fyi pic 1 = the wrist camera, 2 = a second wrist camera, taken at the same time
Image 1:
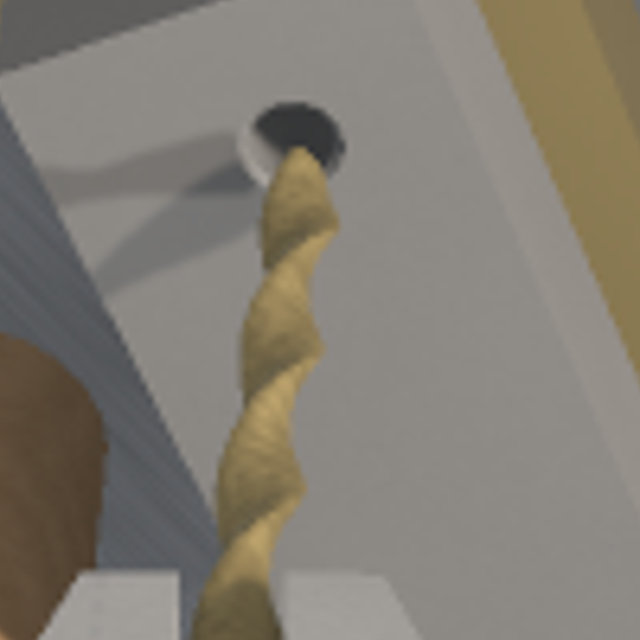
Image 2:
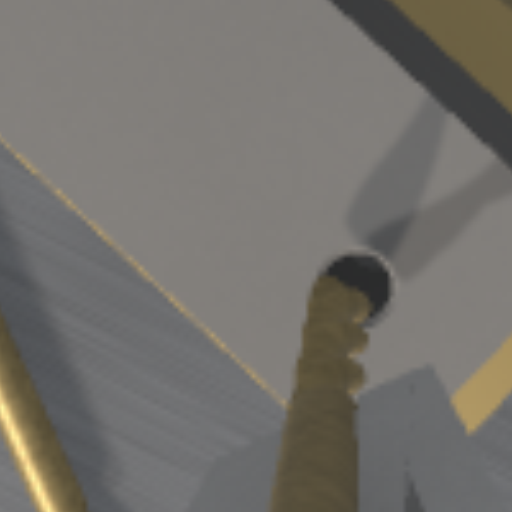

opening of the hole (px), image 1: [291, 147]
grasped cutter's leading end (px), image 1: [307, 179]
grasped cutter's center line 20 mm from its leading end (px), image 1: [271, 417]
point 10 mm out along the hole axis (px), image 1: [290, 255]
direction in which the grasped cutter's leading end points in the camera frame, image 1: [0.10, -0.47, 0.88]
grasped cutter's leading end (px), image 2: [340, 299]
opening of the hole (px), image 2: [357, 287]
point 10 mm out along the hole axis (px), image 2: [342, 324]
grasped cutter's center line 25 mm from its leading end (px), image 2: [329, 381]
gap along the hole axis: 2.7 mm
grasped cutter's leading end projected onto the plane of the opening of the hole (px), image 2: [344, 289]
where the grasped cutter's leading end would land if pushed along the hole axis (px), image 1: [307, 151]

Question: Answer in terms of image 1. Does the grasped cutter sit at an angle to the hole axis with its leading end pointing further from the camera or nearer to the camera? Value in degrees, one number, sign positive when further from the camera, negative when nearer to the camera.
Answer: -1

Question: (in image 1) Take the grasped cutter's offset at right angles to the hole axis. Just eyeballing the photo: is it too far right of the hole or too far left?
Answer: It's too far right.

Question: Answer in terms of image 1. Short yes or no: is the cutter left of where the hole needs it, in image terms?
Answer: No
